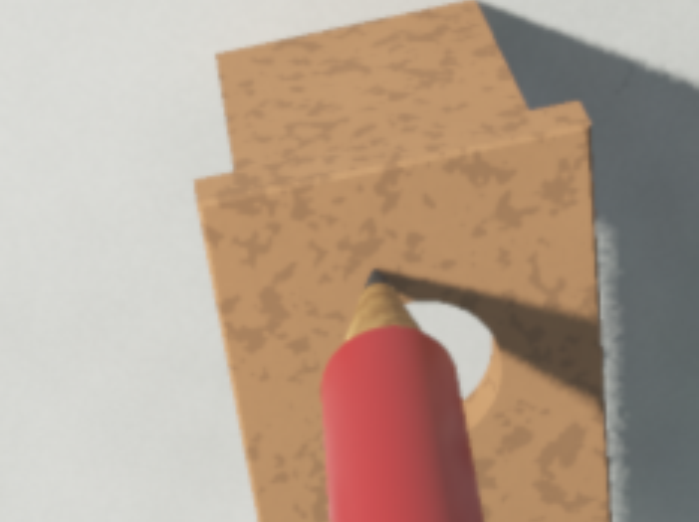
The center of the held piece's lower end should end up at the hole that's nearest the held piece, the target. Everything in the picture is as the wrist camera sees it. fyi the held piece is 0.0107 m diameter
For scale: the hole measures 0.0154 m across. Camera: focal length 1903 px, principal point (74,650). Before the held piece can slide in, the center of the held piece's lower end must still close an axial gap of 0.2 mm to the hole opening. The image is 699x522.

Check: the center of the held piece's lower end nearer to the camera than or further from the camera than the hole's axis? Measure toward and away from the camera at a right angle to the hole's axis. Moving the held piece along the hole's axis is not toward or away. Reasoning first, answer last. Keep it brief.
Leading end at (375,274), hole at (415,379)
Gap along the axis ≈ 0.2 mm
Pushed straight in, it lands at (375,273)
Its miss has a component of 112.7 px nearer to the camera
Scale that way ≈ 9.86 px/mm
Offset = 112.7 / 9.86 = 11.4 mm
Answer: nearer

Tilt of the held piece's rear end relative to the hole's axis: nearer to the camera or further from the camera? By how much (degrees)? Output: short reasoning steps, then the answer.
If it were straight, the held piece would be seen about 28° from end-on
It's seen about 27° from end-on
Its rear end leans 28 - 27 = 1° nearer to the camera, so its leading end points further from the camera
Answer: nearer, 1°

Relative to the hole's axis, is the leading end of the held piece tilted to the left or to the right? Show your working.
Leading end at (375,274)
30 mm back along its center line: (398,457)
If it were straight, that would be at (426,458)
The difference has a component of 26.7 px to the left
At about 13.7 px/mm, that's 26.7 / 13.7 = 1.9 mm
Its rear end leans asin(1.9 / 30) = 4° that way, so its leading end points to the right
Answer: right
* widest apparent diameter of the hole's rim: 174 px
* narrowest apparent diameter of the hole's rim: 145 px
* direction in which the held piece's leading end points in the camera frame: [0.07, -0.61, 0.79]
